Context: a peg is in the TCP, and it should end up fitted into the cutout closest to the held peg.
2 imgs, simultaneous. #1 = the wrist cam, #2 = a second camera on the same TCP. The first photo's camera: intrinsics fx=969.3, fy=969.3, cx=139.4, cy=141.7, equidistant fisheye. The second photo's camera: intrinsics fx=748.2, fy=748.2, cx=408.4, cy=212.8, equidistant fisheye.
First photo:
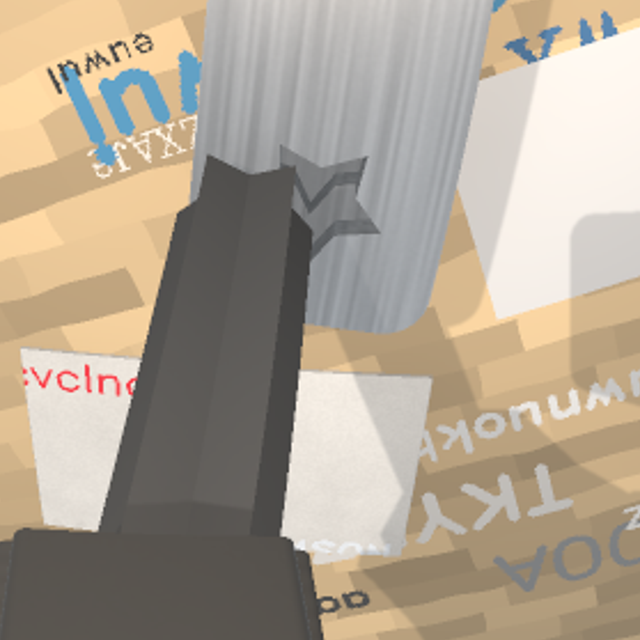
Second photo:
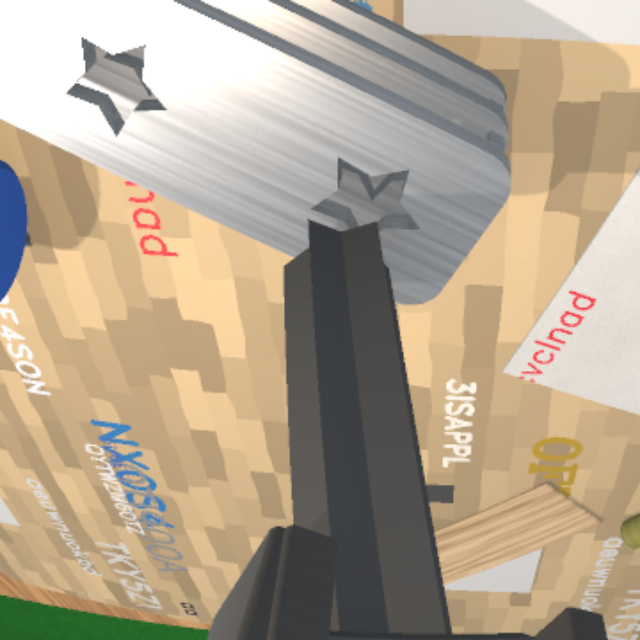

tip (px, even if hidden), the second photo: [337, 250]
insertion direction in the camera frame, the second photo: [0.09, -0.57, 0.82]
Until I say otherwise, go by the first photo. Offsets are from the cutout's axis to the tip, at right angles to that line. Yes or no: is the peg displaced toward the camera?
Yes
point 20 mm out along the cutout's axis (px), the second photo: [350, 275]
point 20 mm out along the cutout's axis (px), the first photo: [310, 277]
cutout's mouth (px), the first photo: [315, 204]
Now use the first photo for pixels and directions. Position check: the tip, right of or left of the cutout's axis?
left
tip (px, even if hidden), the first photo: [247, 200]
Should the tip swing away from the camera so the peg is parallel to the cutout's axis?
yes
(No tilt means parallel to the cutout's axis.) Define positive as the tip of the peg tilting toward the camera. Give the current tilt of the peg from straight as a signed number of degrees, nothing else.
14.1
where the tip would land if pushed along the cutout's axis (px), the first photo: [249, 189]
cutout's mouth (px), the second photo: [367, 204]
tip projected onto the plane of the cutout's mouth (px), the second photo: [340, 239]
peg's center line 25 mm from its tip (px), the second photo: [348, 359]
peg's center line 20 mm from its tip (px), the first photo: [230, 305]
